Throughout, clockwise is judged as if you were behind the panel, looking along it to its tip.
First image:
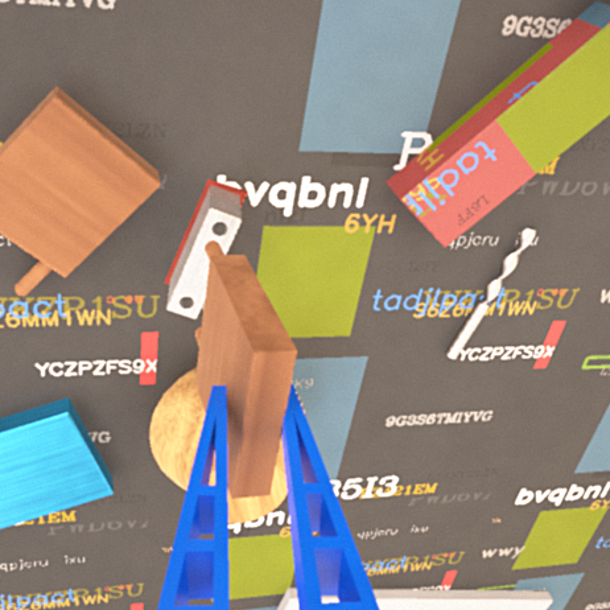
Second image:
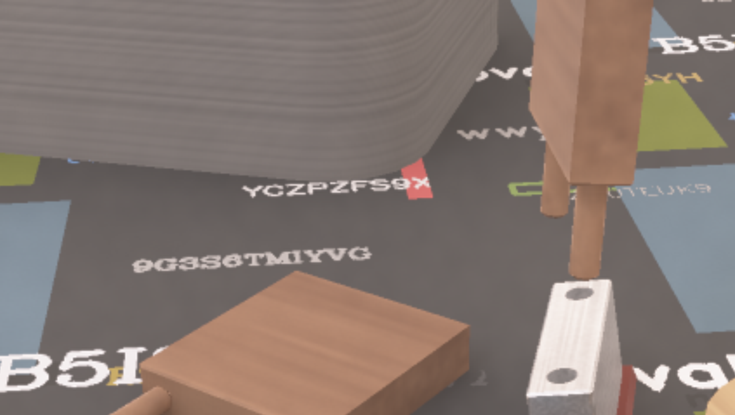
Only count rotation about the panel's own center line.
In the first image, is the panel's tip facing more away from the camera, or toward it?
away

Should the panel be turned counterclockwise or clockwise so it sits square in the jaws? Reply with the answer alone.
counterclockwise
